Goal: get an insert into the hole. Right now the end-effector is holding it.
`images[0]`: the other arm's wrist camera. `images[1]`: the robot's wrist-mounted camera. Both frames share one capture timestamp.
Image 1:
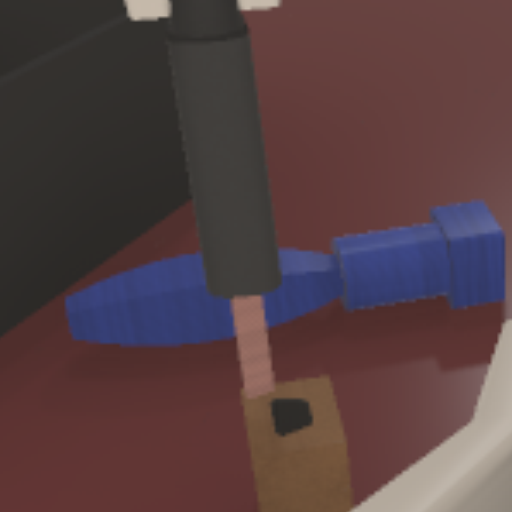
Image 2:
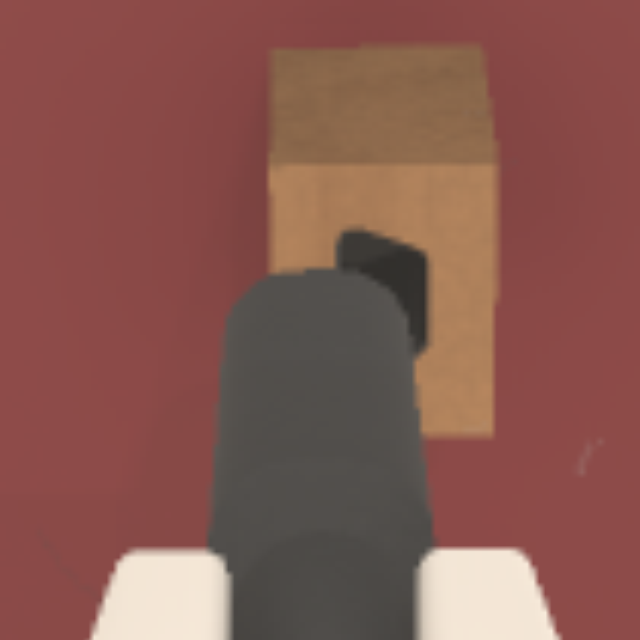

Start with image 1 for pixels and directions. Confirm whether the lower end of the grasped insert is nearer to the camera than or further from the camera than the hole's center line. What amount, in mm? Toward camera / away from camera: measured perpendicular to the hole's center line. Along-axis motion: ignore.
0.2 mm nearer

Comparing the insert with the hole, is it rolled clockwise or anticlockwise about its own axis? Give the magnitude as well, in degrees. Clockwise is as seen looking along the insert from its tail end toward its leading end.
0°

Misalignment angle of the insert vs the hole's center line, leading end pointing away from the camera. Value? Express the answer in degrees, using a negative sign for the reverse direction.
-8

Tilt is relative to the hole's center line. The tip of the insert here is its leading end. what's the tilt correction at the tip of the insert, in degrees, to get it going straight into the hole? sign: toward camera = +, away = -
-8°

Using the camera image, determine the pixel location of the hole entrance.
(291, 414)

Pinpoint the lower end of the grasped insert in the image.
(258, 384)

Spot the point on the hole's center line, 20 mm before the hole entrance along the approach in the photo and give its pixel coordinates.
(274, 285)

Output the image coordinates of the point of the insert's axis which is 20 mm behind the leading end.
(237, 241)

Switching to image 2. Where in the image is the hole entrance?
(383, 303)

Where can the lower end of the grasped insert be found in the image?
(315, 346)

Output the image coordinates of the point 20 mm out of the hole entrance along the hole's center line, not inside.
(390, 461)

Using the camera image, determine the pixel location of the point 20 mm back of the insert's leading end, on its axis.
(317, 458)

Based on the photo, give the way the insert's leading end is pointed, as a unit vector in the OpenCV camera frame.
[0.02, -0.39, 0.92]

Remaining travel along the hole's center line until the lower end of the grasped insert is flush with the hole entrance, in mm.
5.6 mm

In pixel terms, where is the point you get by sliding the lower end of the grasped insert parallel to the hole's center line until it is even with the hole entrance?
(315, 305)

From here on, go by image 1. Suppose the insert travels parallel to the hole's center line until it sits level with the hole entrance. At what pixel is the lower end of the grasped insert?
(263, 419)

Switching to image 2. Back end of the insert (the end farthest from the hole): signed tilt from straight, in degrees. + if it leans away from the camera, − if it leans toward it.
-8°

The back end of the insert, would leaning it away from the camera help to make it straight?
Yes
